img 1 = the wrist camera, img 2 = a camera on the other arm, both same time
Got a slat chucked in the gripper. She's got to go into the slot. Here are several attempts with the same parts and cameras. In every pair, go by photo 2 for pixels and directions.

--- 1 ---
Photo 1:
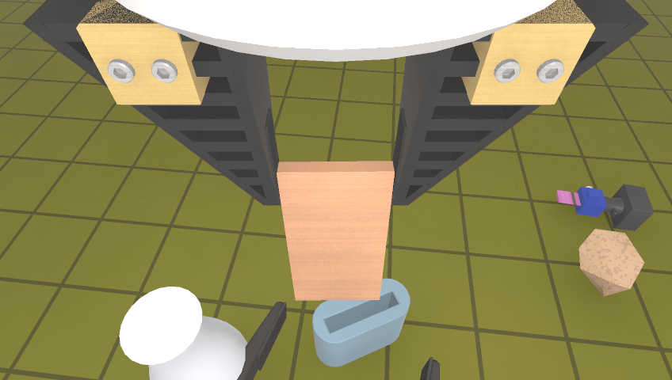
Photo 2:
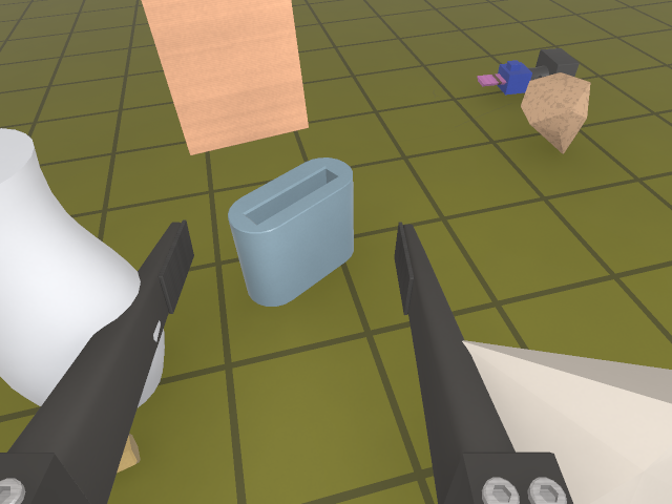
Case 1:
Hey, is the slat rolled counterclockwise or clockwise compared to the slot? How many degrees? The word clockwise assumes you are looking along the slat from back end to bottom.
23° clockwise

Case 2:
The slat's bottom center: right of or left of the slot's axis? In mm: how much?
11.0 mm left

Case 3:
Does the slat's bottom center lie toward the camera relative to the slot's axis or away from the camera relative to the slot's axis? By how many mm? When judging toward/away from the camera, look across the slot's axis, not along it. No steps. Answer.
6.3 mm toward
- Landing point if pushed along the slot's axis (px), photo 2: [263, 209]
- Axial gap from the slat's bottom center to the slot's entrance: 27.2 mm

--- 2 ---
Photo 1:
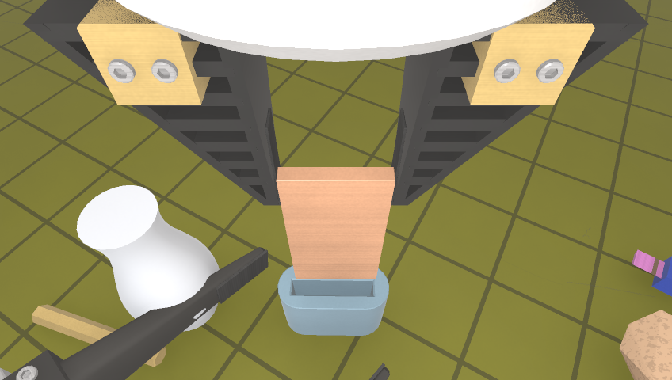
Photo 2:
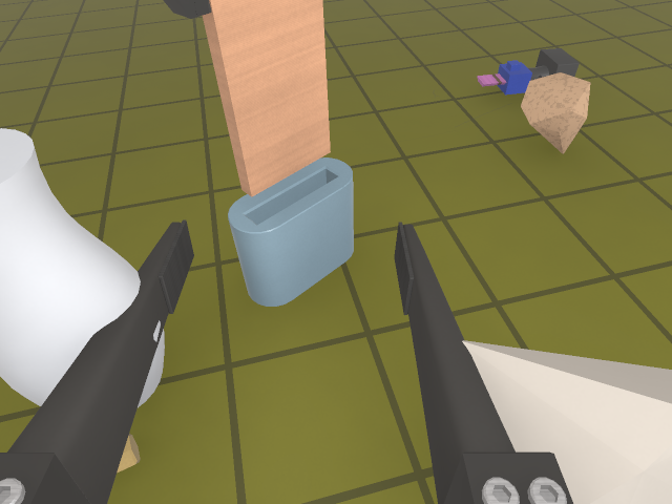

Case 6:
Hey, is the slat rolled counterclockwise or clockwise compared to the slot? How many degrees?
1° counterclockwise

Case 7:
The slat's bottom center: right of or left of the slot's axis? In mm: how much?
0.9 mm left

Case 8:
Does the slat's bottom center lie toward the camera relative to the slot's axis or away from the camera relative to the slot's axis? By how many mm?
3.9 mm away
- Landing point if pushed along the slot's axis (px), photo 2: [290, 186]
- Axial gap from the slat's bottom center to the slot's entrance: 6.9 mm

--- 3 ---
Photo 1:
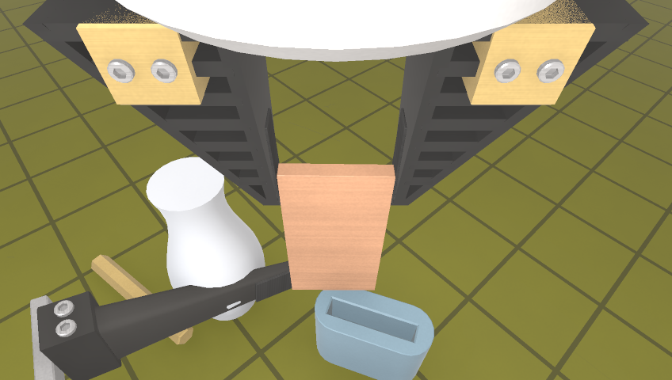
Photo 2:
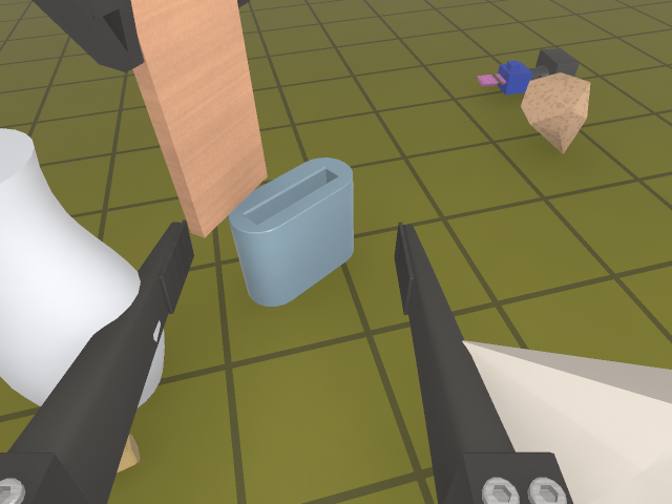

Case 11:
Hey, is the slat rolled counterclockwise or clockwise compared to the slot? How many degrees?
19° counterclockwise

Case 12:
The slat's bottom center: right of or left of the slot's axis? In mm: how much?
21.1 mm left

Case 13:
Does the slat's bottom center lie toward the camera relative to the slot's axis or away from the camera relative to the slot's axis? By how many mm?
2.6 mm toward
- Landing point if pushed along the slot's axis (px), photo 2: [233, 208]
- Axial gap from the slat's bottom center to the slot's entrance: 2.2 mm
